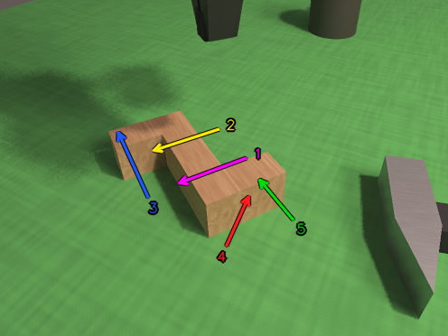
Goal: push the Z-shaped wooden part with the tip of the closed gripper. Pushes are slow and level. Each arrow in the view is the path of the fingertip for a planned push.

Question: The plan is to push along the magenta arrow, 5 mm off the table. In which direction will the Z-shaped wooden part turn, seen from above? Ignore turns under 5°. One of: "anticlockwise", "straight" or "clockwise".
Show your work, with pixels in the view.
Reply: The push goes from (245, 158) to (179, 182).
In the view, it goes mostly left.
The center of mass is at (193, 166). Projected to the push's height, it's at (194, 177).
The push's line passes through the center of mass.
Pushing left, through the center of mass, slides it with almost no turn.
Answer: straight
